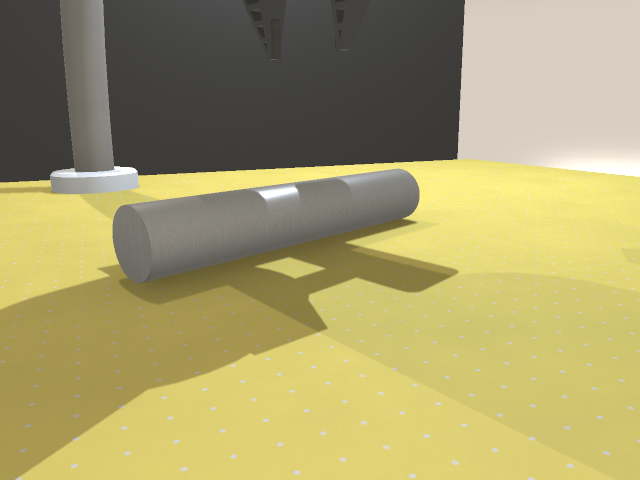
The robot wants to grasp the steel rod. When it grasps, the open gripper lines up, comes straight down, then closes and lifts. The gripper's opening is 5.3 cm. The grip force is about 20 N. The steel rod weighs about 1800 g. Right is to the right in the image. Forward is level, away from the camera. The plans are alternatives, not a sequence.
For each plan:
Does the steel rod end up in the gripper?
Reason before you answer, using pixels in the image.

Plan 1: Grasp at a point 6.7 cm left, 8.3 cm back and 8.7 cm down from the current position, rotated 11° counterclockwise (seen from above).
Open fingertips: (121, 231) and (194, 246)
Their height above the table: 2.3 cm
Way in: a finger hits the steel rod at (116, 210).
Answer: No.

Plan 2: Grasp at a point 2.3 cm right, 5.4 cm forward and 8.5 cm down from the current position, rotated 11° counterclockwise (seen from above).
Open fingertips: (312, 188) and (374, 194)
Their height above the table: 2.4 cm
Way in: a finger hits the steel rod at (377, 182).
Answer: No.
